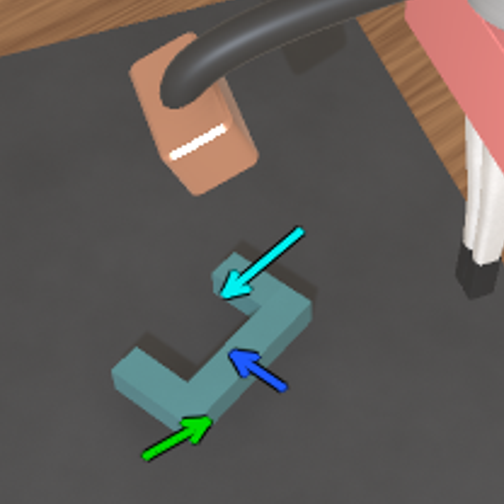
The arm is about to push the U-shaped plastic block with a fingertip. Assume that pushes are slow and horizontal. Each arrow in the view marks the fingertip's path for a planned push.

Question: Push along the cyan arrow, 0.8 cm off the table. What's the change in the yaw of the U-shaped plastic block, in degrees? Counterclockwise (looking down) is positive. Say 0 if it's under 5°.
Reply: 11
